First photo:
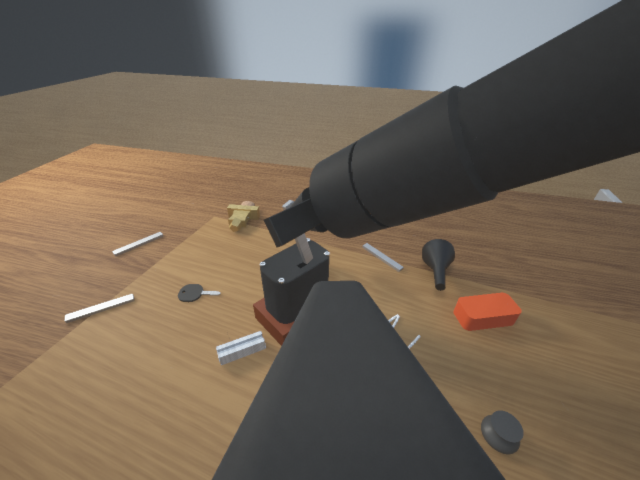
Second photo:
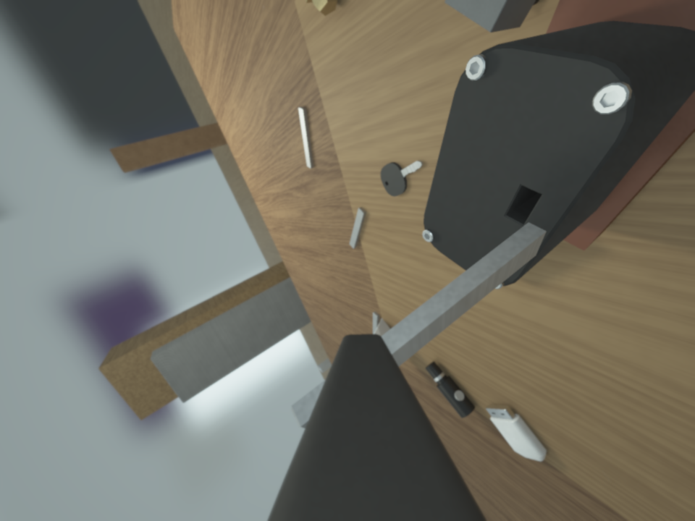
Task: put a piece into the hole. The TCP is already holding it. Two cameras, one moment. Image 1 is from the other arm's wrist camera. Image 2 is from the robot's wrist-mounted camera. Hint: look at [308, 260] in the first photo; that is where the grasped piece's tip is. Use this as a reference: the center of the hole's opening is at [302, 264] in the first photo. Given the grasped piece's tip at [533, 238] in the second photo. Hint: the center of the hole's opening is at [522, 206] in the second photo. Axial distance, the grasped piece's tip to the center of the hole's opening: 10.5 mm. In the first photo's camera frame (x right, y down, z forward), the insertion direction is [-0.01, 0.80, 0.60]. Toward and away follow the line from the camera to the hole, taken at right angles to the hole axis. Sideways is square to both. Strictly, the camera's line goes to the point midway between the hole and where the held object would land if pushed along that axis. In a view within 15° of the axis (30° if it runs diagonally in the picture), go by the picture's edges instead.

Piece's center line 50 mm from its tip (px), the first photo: [293, 219]
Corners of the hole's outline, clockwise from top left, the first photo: [296, 265], [304, 260], [308, 263], [300, 268]
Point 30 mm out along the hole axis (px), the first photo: [301, 239]
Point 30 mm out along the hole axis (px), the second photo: [453, 253]
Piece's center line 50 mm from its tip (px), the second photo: [371, 367]
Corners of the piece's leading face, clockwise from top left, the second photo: [531, 223], [545, 230], [535, 252], [523, 245]
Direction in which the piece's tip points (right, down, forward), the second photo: [0.81, -0.56, 0.18]
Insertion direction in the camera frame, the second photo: [0.79, -0.45, 0.41]
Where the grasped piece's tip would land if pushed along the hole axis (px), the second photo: [554, 221]
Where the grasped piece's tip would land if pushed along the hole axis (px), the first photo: [308, 268]
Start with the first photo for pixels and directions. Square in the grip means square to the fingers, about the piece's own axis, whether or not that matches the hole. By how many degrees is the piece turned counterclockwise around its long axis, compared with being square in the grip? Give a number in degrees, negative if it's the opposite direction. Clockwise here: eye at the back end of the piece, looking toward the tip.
-6.2
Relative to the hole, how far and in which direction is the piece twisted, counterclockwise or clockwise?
It's twisted 5.1° counterclockwise.
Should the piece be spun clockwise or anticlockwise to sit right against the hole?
clockwise
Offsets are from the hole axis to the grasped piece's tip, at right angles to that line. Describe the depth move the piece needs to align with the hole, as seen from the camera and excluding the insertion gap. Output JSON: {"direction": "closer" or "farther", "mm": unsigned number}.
{"direction": "farther", "mm": 6.6}
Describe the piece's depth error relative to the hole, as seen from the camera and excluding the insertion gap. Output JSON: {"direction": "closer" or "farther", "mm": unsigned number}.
{"direction": "closer", "mm": 6.6}
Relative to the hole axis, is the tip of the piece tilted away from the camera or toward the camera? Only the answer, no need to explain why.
Away
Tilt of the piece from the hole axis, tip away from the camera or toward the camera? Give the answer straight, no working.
Away
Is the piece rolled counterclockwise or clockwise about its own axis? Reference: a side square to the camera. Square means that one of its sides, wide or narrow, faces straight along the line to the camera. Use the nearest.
Counterclockwise
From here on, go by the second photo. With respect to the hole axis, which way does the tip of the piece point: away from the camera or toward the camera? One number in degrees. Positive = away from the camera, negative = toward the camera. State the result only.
-14.6
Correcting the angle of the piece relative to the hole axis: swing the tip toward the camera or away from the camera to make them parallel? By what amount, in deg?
Away, 14.6°
